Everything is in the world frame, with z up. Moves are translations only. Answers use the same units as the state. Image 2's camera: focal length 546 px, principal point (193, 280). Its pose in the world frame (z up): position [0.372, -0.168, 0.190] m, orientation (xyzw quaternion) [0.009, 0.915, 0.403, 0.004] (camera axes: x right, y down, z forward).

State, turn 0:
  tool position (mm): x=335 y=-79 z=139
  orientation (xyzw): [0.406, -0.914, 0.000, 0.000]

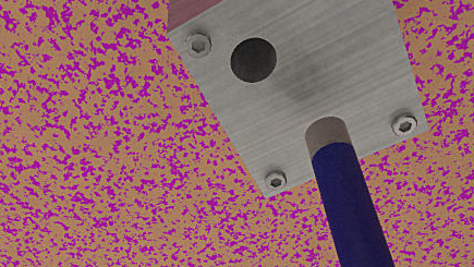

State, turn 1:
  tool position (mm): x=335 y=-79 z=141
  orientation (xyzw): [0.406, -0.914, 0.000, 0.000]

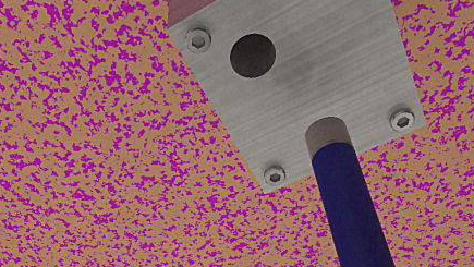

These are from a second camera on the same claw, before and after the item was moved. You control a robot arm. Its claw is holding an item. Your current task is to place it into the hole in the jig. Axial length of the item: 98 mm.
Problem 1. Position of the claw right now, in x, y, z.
x=335 y=-79 z=141
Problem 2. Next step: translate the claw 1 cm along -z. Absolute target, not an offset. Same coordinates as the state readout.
x=335 y=-79 z=131
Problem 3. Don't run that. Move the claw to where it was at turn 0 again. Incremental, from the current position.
x=0 y=0 z=-2
